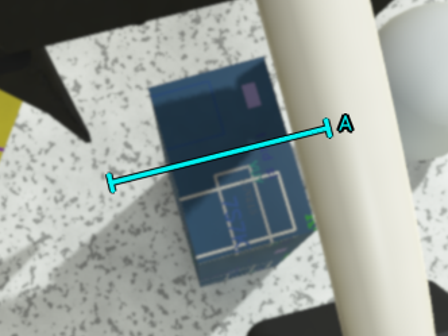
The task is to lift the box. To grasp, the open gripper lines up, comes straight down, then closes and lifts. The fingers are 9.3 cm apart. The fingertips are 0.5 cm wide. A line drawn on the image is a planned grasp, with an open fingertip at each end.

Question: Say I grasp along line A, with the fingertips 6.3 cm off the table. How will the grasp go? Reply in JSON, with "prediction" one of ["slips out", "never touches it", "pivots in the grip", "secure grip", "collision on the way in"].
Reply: {"prediction": "secure grip"}
